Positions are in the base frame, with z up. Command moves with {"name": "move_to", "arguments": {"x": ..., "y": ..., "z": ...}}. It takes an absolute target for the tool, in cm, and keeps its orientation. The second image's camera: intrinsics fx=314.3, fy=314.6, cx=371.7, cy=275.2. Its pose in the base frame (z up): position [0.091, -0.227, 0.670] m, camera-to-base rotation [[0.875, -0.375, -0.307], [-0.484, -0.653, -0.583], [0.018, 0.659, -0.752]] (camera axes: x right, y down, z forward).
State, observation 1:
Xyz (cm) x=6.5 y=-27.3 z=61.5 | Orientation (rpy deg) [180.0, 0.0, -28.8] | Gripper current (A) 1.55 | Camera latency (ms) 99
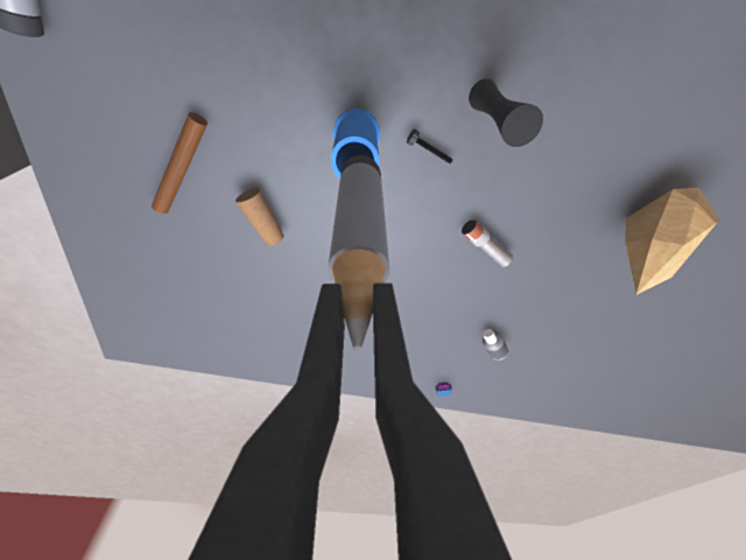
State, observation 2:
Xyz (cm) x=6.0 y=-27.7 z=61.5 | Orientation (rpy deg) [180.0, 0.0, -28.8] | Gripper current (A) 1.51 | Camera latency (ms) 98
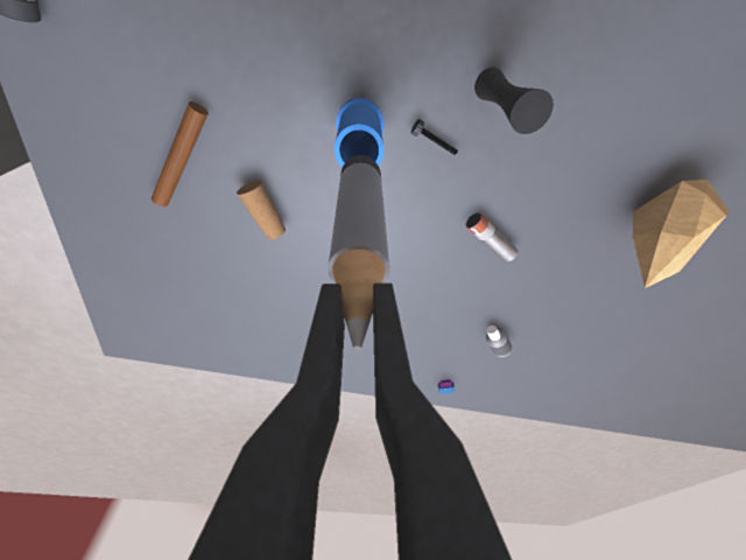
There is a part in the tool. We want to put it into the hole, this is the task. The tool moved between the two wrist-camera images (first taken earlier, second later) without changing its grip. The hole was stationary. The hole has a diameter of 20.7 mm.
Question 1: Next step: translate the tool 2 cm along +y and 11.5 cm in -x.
{"name": "move_to", "arguments": {"x": -5.5, "y": -25.7, "z": 61.5}}

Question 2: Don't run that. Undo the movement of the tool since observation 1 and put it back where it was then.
{"name": "move_to", "arguments": {"x": 6.5, "y": -27.3, "z": 61.5}}
